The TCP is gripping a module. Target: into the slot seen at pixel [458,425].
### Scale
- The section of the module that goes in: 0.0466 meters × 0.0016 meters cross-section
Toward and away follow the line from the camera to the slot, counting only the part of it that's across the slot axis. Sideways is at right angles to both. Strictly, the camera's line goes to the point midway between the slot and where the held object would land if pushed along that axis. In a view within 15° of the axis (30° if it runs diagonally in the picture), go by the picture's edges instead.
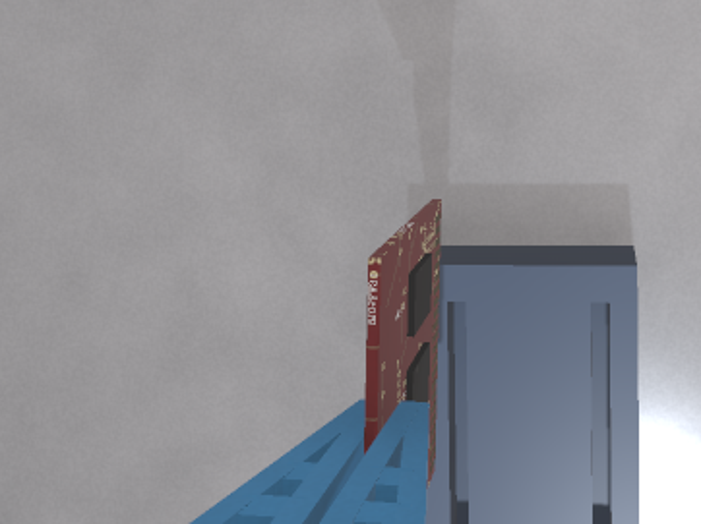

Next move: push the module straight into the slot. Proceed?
No. Roll the module 2.2° counterclockwise, as seen from its tail end. Shift the module 10.8 mm right and 21.9 mm to the far side. Then guide it straight in.

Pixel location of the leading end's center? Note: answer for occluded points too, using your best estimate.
(433, 334)

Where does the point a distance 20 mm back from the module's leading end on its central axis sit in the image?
(399, 394)

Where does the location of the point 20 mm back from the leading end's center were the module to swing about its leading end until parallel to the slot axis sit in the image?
(399, 394)

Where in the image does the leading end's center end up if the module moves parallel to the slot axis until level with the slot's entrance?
(453, 301)
